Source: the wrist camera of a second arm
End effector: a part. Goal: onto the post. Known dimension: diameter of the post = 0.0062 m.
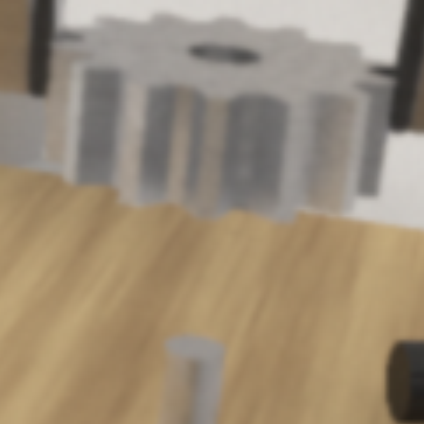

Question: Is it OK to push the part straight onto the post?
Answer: Yes. It's lined up and straight, so slide it straight on.
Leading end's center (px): [213, 165]
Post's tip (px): [195, 347]
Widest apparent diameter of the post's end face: 60 px
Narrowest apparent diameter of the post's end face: 23 px
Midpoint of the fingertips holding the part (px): [219, 99]
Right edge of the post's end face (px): [225, 350]
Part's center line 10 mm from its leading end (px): [223, 66]
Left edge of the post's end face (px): [165, 343]
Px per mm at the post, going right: 9.8
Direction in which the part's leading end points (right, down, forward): [-0.10, 0.92, 0.38]
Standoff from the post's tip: 19.3 mm
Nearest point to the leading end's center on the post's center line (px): [214, 166]
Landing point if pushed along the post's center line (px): [193, 346]
